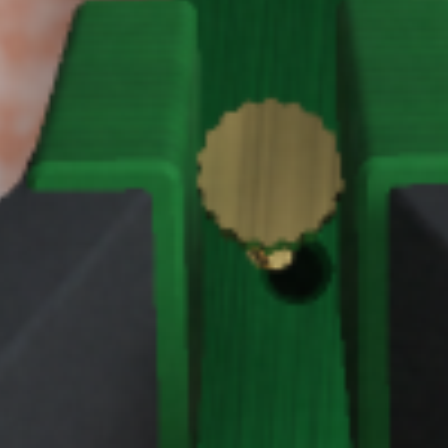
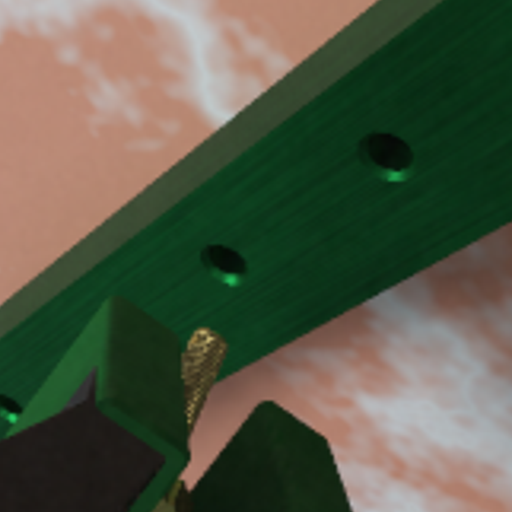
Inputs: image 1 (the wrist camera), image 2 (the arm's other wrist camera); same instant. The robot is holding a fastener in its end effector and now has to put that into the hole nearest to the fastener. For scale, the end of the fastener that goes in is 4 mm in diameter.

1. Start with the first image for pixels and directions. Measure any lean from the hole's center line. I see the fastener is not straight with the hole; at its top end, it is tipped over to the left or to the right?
It is tipped to the left.
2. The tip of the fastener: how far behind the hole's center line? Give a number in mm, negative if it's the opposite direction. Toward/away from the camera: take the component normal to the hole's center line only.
-2
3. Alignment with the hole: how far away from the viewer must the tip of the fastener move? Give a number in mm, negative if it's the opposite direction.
2
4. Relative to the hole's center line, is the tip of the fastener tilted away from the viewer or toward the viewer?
Away
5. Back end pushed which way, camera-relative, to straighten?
Away from the camera.
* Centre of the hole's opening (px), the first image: [295, 268]
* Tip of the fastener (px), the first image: [271, 244]
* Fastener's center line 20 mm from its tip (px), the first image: [270, 180]
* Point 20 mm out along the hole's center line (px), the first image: [315, 176]
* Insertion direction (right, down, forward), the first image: [-0.05, 0.53, 0.85]
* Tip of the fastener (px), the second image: [210, 342]
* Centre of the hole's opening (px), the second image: [225, 264]
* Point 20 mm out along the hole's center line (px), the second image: [140, 401]
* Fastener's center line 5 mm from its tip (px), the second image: [194, 376]
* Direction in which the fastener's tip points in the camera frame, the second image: [0.35, -0.63, 0.70]
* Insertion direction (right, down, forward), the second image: [0.46, -0.65, 0.60]
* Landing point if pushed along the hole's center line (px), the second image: [251, 273]
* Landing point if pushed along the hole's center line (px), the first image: [263, 288]
